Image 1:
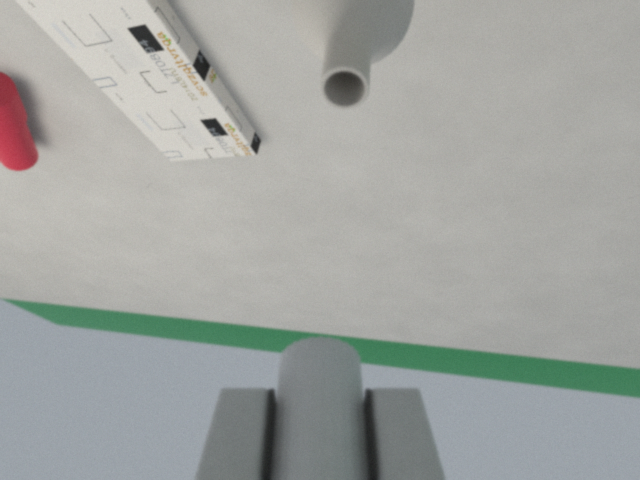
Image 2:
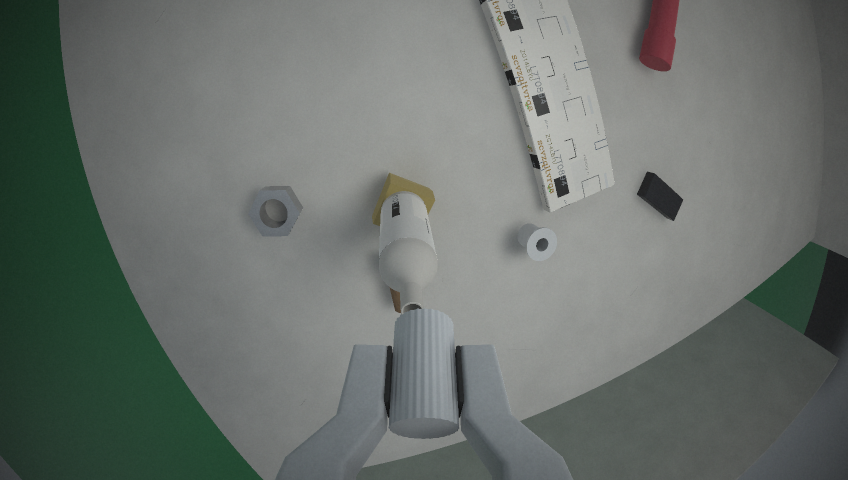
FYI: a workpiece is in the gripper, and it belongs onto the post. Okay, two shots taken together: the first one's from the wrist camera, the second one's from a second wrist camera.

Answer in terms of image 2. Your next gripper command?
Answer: Tilt the workpiece's back end 6° right and 10° towards the camera, pivoting on its leading end. Shift the workpiece 0.33 cm left and 3.34 cm away from the camera. Then slide it straight on.
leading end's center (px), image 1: (319, 361)
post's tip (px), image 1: (344, 89)
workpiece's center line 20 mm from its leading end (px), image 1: (319, 461)
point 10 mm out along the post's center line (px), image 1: (341, 120)
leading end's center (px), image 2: (424, 326)
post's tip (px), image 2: (412, 311)
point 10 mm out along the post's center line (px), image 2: (414, 327)
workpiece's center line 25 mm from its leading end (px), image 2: (424, 410)
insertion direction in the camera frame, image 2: [-0.09, -0.51, 0.86]
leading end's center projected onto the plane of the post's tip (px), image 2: (413, 244)
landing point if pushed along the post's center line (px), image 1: (334, 202)
